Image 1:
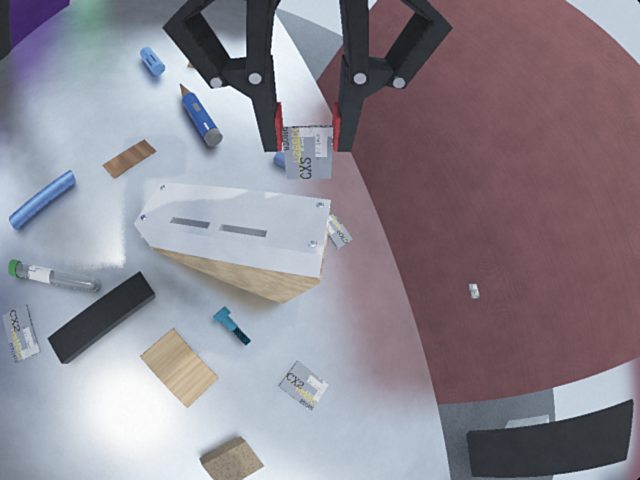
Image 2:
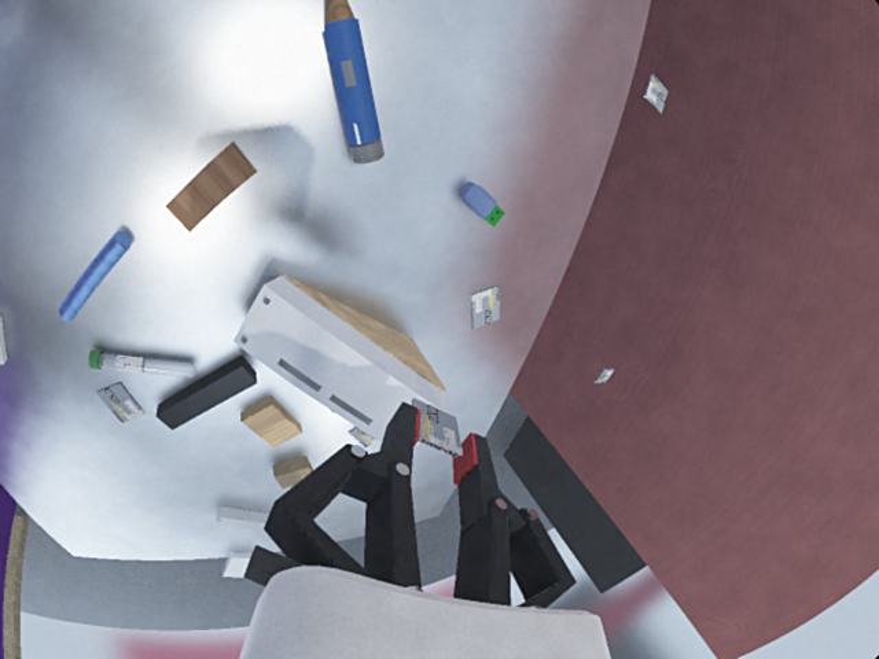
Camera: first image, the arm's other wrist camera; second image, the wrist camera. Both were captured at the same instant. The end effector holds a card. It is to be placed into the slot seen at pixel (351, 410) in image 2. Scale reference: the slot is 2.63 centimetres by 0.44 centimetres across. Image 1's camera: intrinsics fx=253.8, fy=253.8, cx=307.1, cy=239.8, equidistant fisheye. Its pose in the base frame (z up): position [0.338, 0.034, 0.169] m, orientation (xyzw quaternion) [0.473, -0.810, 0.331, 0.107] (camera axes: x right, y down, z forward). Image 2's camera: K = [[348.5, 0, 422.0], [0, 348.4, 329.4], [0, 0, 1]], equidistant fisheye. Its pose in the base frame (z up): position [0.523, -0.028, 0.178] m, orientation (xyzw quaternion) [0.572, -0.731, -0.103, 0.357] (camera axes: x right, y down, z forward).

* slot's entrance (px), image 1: x=242, y=230
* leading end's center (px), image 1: x=308, y=177
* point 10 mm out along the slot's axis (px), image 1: x=238, y=218
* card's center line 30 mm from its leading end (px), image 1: x=307, y=130
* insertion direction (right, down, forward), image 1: [-0.02, 0.57, 0.82]
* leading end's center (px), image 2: x=434, y=409
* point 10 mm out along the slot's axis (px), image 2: x=348, y=420
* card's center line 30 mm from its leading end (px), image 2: x=436, y=444
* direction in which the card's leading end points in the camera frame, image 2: [-0.01, -0.29, 0.96]
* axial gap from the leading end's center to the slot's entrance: 11.7 mm
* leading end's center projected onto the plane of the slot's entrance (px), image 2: x=432, y=397
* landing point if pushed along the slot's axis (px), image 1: x=308, y=193
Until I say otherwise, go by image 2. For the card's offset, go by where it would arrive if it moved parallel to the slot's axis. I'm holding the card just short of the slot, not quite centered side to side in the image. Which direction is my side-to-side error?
Rightward.
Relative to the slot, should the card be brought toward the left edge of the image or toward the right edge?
It should be brought toward the left edge.
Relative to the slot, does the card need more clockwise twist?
Yes.
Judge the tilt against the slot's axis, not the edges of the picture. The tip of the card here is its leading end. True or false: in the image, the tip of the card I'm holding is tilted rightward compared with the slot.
True
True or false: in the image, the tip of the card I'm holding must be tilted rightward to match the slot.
False
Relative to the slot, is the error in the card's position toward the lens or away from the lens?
Toward the lens
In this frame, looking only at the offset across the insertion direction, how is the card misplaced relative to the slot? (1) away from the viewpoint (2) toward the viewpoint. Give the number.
2
